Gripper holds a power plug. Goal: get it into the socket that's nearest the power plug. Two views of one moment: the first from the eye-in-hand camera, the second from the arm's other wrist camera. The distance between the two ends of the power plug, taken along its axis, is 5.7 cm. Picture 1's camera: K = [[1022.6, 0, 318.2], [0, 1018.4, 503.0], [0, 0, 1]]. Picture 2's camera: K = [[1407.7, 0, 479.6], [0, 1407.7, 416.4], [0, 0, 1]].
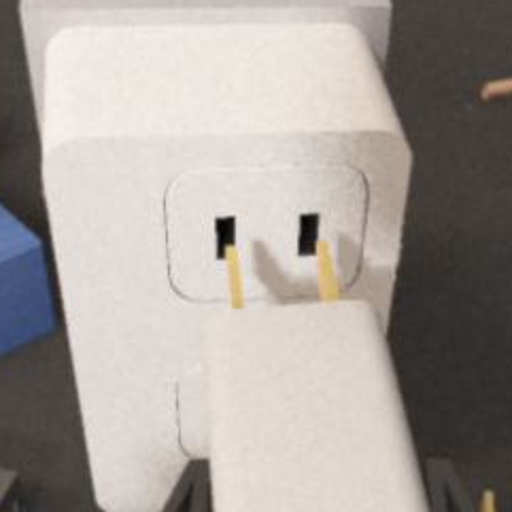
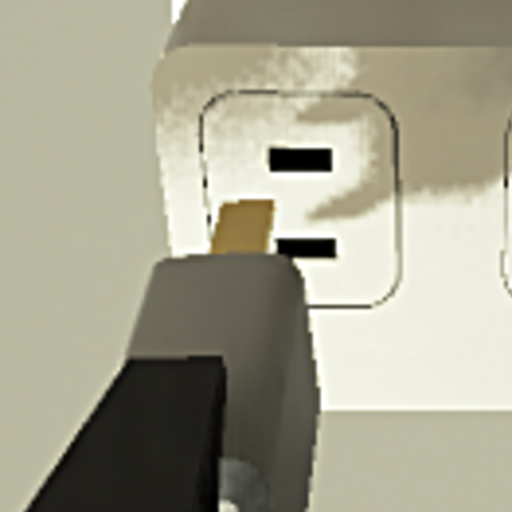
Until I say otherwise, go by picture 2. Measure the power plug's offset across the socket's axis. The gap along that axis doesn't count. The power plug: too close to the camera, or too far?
Too far
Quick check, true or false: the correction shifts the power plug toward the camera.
True
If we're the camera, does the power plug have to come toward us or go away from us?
toward us
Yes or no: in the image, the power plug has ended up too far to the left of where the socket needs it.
Yes
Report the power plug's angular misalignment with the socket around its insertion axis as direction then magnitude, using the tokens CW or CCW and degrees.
CCW 3
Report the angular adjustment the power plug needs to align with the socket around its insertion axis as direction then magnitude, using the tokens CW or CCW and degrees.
CW 3
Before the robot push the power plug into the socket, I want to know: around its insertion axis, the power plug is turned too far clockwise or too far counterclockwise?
Too far counterclockwise
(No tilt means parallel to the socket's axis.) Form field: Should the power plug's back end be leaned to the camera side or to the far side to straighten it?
The back end should be leaned 2° to the camera side.
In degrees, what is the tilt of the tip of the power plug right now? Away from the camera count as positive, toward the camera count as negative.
-2°
